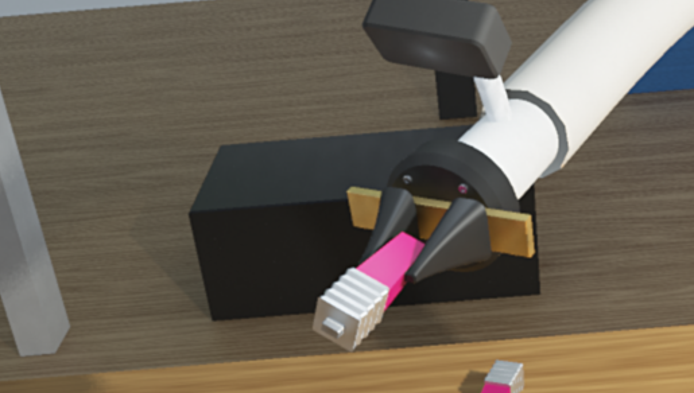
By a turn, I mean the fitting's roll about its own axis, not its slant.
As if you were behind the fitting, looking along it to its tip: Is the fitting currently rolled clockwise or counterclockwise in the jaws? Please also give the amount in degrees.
counterclockwise, 22°
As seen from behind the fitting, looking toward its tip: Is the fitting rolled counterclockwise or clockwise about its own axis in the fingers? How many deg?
counterclockwise, 22°
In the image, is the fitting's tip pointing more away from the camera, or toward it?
toward
